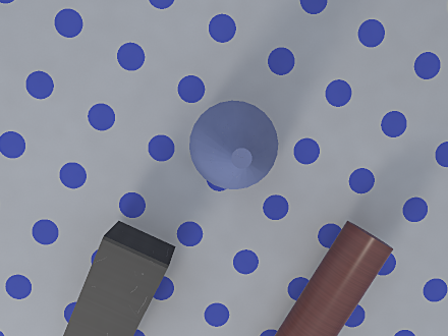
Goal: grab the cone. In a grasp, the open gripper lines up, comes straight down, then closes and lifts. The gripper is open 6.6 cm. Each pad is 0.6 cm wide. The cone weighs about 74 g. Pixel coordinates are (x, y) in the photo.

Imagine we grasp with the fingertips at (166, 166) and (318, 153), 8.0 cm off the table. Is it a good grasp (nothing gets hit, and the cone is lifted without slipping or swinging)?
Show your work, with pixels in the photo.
Way in: clear.
The fingers overlap it by 0.9 cm from their tips.
Width at the pads: 1.2 cm
Once gripped, the pads press on it about 15° from head-on.
Weight: about 74 g
Center of mass: (235, 148), 0.2 cm horizontally from the middle of where it's gripped
The pads can hold that.
Answer: Yes
